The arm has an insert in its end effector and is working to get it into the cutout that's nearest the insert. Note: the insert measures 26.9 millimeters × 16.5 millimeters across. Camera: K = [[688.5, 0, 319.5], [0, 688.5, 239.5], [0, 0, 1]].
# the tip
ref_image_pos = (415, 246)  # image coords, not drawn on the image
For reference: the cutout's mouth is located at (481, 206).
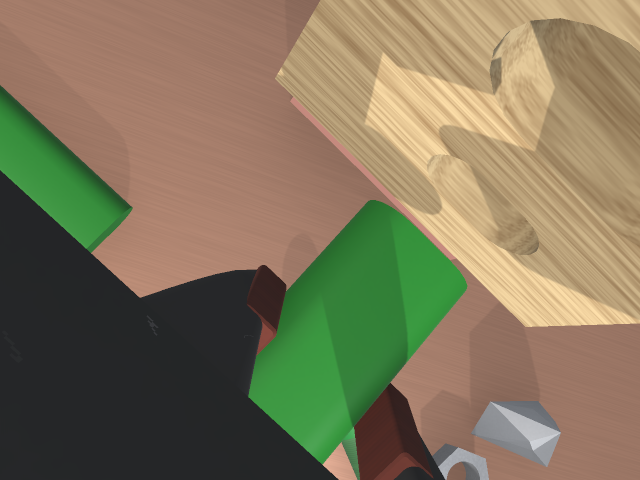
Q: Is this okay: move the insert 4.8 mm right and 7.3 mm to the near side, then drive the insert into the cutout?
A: Not yet. Tilt the insert's rear end 3° to the near side, pivoting on its tip. Then make that move, and slide it straight in.
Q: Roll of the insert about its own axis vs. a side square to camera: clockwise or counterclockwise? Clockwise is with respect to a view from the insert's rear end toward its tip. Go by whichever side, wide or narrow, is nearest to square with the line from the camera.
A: clockwise
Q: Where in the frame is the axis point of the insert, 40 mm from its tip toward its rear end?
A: (283, 399)
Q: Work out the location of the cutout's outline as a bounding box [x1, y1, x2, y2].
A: [427, 154, 538, 254]
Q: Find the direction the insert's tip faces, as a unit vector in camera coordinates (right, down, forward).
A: [0.66, -0.72, 0.23]
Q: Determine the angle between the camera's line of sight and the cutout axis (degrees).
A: 63°
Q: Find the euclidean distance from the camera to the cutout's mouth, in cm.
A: 13.9 cm
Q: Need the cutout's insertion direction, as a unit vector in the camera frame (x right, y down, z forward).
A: [0.64, -0.71, 0.29]
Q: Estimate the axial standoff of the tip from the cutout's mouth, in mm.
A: 12.5 mm
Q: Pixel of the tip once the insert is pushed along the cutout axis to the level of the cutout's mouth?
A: (452, 203)
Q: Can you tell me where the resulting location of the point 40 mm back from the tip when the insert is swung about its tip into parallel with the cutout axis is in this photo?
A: (285, 400)
